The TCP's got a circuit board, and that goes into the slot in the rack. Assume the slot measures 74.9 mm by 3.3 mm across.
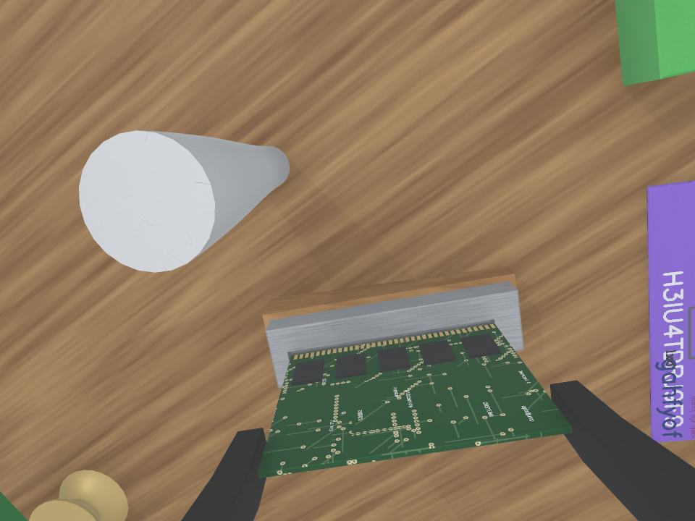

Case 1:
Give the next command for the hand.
It's lined up and straight, so push it straight in.
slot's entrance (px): [390, 340]
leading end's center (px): [392, 341]
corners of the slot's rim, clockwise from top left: [287, 352], [494, 319], [495, 327], [289, 360]
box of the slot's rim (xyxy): [287, 319, 495, 360]
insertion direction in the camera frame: [0.01, -0.24, 0.97]
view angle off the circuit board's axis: 23°
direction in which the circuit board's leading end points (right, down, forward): [0.01, -0.24, 0.97]
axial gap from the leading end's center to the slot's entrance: 0.11 cm
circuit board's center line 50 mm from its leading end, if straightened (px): [405, 416]
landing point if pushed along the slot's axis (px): [391, 340]
